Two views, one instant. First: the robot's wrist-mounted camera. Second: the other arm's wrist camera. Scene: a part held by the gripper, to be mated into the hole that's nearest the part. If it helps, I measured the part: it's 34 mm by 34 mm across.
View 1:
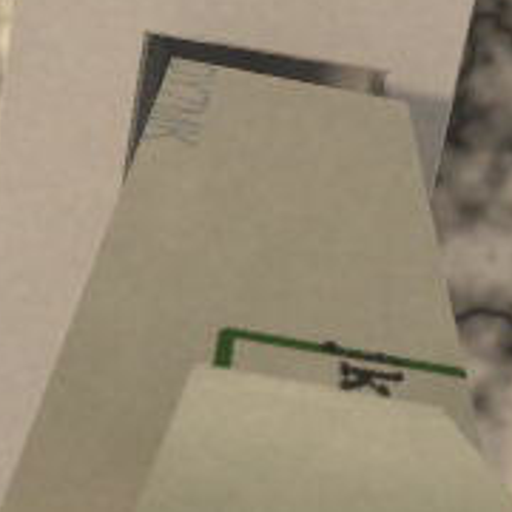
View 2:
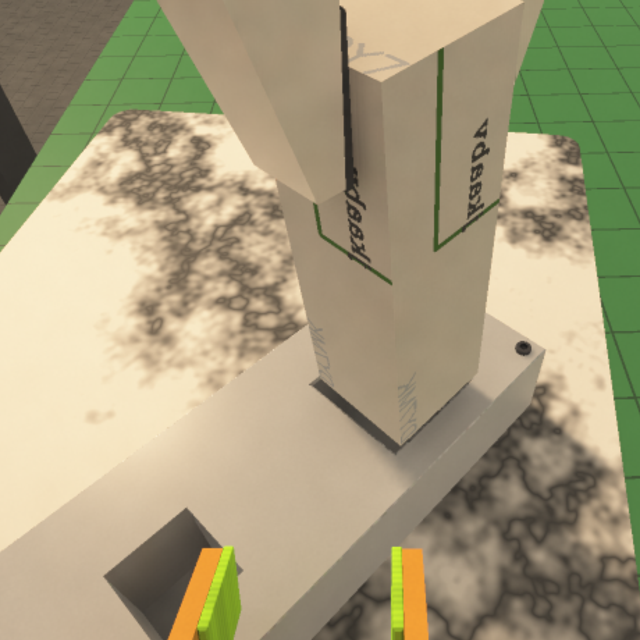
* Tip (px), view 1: (268, 186)
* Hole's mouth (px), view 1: (249, 166)
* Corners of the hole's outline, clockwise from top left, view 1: (149, 34), (387, 75), (343, 289), (116, 253)
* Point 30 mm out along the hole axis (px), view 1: (237, 255)
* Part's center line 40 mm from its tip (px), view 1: (253, 339)
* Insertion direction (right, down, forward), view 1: [-0.02, -0.26, 0.97]
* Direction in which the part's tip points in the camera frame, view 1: [-0.01, -0.30, 0.95]
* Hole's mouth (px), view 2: (391, 381)
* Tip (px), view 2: (398, 375)
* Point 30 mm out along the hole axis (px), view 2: (390, 318)
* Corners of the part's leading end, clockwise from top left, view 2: (320, 378), (397, 315), (477, 372), (400, 446)
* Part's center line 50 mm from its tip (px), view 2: (392, 257)
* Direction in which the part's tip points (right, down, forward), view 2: [0.04, 0.63, 0.78]
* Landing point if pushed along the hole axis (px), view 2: (398, 387)
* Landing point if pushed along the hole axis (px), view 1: (269, 170)
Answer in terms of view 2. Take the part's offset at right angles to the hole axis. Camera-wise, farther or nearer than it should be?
Nearer
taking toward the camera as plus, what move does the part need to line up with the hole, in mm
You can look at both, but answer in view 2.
-2 mm
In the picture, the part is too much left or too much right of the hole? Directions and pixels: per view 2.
Too much right
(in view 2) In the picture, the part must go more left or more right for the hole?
More left
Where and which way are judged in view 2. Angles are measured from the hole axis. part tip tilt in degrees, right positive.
2
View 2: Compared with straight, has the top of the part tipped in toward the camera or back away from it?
It has tipped 2 degrees in toward the camera.
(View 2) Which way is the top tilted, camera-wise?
Toward the camera.
